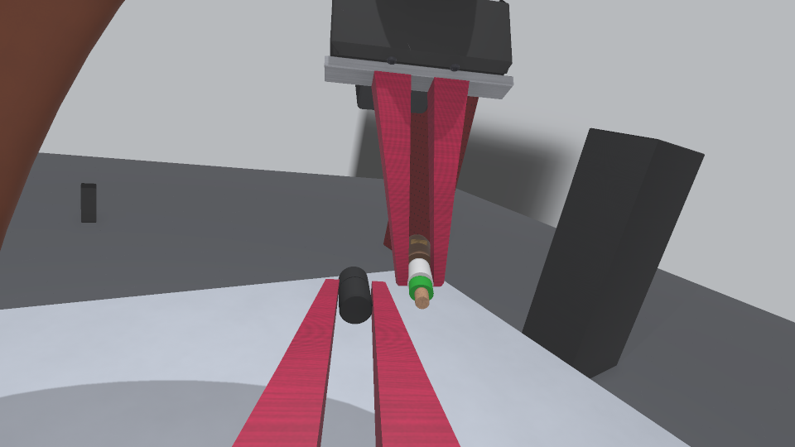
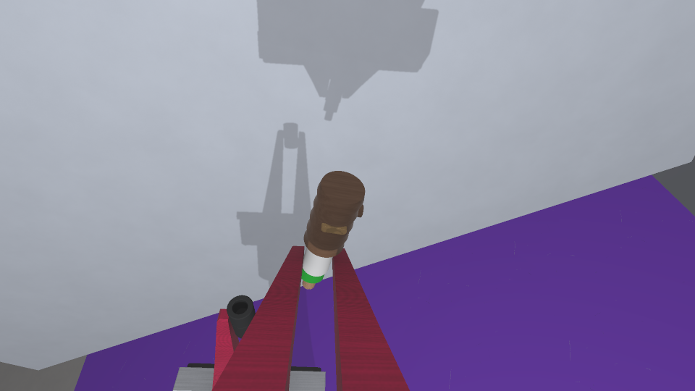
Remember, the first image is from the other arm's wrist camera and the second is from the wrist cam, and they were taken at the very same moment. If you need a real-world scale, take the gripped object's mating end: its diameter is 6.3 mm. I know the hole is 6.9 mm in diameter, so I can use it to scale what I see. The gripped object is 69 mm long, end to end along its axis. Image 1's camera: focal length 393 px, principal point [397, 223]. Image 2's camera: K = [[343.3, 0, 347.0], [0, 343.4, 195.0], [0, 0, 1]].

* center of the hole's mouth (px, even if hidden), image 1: [353, 279]
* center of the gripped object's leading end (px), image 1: [422, 303]
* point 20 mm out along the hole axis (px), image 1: [351, 259]
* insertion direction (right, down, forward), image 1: [0.15, 0.31, -0.94]
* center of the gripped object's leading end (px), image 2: [308, 283]
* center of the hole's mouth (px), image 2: [239, 306]
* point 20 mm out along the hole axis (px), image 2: [233, 285]
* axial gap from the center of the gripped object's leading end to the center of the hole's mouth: 2.0 mm
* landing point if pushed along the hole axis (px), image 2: [308, 285]
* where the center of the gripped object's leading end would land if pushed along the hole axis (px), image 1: [423, 305]
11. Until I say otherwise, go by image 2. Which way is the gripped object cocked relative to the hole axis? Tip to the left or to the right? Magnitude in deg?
9 degrees left
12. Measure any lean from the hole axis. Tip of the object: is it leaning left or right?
Left.
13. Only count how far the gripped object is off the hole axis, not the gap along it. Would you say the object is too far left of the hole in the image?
No
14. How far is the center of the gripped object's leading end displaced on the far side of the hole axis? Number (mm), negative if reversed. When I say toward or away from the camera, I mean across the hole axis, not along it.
3.8
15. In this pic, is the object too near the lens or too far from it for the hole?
Too far
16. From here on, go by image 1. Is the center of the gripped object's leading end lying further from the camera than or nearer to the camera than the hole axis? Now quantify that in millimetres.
20.7 mm further
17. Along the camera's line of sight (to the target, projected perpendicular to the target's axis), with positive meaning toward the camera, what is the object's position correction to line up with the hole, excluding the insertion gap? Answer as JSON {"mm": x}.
{"mm": 20.7}
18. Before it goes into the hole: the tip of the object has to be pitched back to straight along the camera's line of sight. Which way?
Away from the lens
